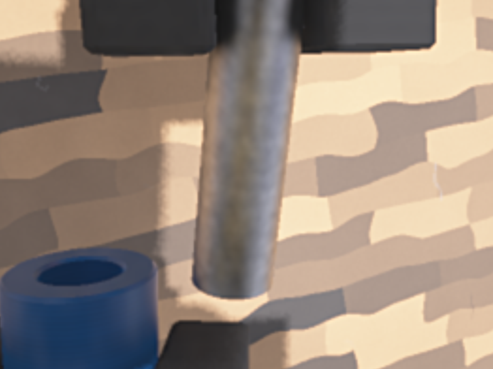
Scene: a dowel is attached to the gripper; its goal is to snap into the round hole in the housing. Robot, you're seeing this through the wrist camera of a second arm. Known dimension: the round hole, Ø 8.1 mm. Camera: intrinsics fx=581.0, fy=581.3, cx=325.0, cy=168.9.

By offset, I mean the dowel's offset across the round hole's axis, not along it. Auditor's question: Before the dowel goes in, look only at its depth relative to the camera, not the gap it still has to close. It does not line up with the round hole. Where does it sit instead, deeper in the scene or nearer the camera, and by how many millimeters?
Nearer the camera, 9.1 mm
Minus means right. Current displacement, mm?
-14.2 mm
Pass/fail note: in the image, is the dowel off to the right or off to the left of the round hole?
Off to the right
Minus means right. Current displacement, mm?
-14.2 mm
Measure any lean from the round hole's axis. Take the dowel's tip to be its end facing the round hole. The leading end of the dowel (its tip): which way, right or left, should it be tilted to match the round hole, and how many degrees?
Right, 4°
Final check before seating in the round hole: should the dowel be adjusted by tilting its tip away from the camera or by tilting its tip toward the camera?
It should be adjusted by tilting its tip 7° toward the camera.
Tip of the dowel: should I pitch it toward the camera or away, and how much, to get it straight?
Toward, 7°
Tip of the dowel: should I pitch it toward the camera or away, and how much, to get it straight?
Toward, 7°
